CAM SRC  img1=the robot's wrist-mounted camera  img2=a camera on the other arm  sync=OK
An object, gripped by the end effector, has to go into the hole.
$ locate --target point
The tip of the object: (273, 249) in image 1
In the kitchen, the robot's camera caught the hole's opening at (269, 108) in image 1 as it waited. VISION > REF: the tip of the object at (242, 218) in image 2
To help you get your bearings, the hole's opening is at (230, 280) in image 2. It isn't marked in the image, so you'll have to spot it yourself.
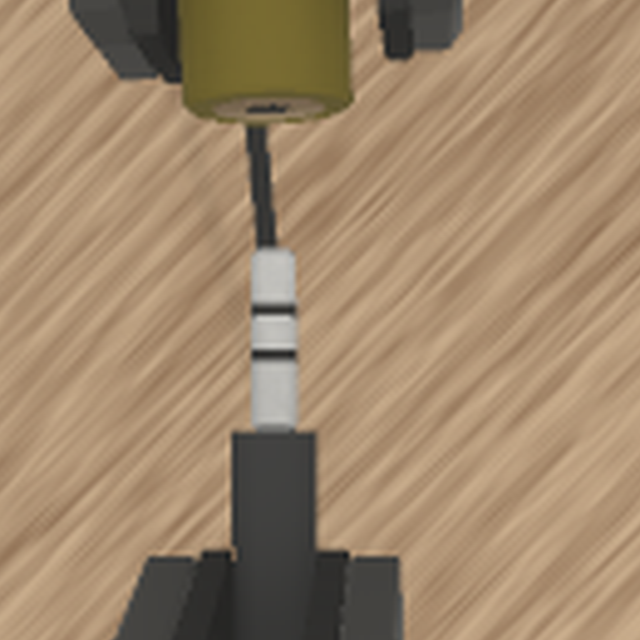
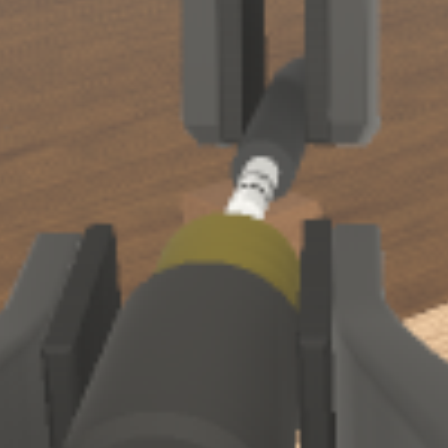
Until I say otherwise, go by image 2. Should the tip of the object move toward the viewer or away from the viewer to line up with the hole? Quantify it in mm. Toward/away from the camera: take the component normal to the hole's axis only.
Away, 2 mm
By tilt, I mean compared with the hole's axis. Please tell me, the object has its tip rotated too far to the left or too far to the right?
Too far to the left.
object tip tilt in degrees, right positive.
-3
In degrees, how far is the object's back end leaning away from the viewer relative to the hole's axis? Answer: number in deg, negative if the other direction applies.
-1
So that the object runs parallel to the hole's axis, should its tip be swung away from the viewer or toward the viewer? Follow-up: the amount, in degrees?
Toward, 1°
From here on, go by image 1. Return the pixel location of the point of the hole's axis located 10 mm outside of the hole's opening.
(275, 238)
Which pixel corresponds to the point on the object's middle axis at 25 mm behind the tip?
(275, 573)
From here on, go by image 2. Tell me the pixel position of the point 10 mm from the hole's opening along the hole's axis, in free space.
(241, 240)
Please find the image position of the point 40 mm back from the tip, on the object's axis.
(293, 100)
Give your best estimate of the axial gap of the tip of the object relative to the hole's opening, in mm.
11 mm
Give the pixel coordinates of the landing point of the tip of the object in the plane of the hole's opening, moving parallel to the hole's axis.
(230, 260)
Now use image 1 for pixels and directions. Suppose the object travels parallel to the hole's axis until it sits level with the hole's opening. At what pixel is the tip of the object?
(266, 104)
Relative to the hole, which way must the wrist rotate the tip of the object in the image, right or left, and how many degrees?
Left, 3 degrees
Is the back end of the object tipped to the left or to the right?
left
